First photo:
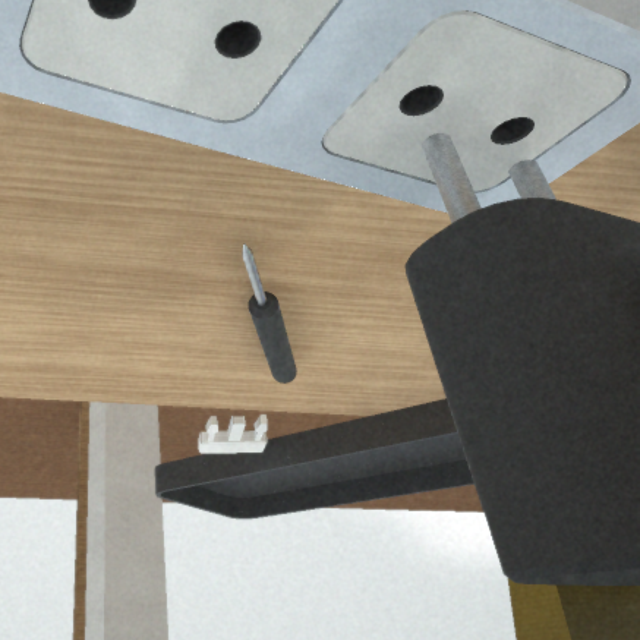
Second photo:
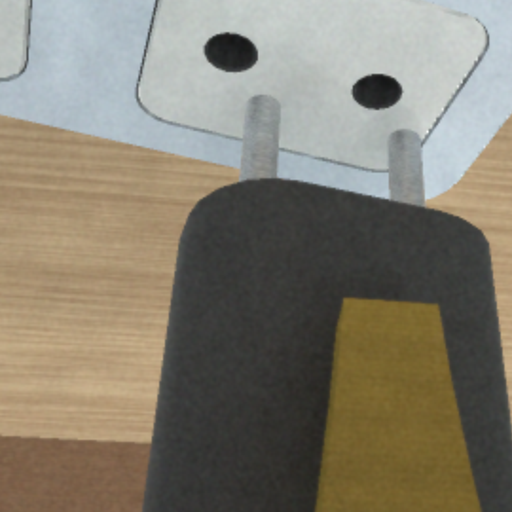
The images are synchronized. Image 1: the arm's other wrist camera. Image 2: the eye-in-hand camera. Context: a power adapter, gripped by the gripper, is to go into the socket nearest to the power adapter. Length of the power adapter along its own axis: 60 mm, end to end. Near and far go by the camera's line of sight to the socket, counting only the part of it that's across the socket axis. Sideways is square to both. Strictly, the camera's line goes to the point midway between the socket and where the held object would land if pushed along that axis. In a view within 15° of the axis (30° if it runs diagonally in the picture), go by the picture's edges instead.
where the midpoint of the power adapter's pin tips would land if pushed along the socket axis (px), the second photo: (336, 104)
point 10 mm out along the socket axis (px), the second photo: (302, 133)
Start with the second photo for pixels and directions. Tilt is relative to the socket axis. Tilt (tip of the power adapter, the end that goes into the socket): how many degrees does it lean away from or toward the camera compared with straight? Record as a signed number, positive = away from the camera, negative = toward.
-2°
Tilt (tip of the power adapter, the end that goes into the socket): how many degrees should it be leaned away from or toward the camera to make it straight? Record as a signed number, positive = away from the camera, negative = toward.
2°
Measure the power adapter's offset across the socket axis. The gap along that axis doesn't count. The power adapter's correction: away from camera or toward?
Toward the camera.
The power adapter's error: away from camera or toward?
Away from the camera.
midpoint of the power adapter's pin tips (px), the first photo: (479, 153)
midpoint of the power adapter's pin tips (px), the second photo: (335, 120)
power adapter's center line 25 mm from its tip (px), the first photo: (542, 288)
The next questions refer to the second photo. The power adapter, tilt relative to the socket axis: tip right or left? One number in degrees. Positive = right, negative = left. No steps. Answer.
-1
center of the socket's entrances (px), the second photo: (306, 73)
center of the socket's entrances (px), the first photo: (468, 116)
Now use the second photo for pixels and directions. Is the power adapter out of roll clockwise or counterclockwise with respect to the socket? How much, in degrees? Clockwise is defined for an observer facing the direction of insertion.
0°
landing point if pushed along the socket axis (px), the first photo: (473, 141)
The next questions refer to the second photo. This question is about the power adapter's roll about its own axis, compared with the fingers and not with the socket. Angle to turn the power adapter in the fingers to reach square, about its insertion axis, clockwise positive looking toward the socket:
-13°
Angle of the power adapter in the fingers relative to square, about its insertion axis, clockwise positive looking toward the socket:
+13°
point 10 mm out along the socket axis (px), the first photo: (491, 163)
